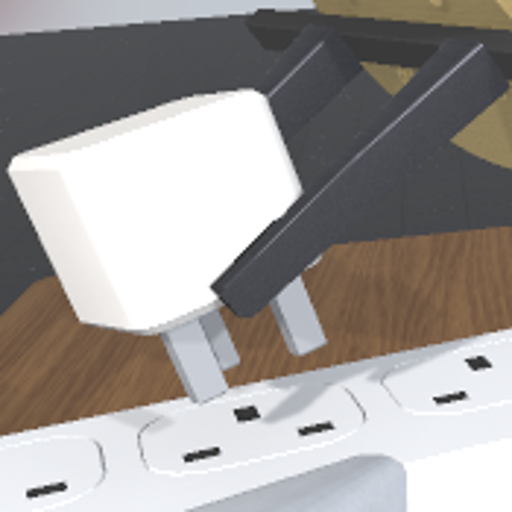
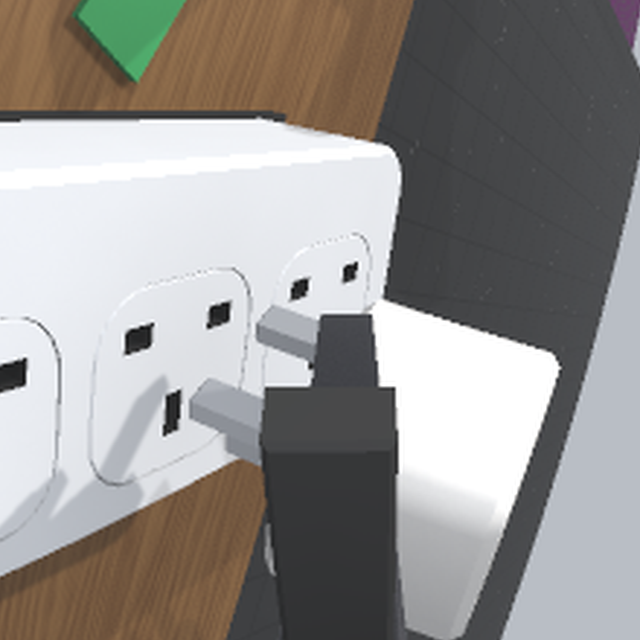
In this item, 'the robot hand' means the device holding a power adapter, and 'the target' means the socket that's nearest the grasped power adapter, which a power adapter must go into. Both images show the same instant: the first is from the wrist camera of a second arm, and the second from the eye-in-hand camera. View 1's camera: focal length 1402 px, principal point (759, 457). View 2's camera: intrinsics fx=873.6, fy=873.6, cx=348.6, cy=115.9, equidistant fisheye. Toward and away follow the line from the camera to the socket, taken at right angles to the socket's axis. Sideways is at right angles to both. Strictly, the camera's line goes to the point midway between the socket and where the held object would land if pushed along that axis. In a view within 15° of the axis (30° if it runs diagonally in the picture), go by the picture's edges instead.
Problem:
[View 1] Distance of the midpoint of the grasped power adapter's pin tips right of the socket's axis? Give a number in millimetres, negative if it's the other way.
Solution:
0
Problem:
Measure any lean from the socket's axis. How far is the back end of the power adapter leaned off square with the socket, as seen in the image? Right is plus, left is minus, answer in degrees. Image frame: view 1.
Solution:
-10°
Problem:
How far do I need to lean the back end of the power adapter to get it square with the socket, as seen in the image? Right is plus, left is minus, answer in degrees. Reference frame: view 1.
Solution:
10°
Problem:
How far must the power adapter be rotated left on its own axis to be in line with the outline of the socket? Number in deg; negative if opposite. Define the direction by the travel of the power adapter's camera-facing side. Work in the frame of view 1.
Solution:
19
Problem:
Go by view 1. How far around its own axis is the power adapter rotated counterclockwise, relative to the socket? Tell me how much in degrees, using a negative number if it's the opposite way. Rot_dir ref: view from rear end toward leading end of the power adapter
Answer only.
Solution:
19
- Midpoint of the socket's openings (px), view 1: (252, 425)
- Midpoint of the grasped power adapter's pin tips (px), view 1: (240, 369)
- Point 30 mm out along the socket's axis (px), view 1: (220, 284)
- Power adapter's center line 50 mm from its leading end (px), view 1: (133, 125)
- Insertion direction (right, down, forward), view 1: [0.06, 0.91, 0.42]
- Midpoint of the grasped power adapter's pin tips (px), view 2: (230, 398)
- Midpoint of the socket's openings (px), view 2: (176, 375)
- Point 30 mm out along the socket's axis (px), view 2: (318, 434)
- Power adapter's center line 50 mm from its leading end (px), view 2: (511, 501)
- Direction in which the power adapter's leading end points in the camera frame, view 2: [-0.92, -0.25, 0.31]
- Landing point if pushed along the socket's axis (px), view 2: (175, 375)
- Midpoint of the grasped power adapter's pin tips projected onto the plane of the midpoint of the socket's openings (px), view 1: (253, 425)
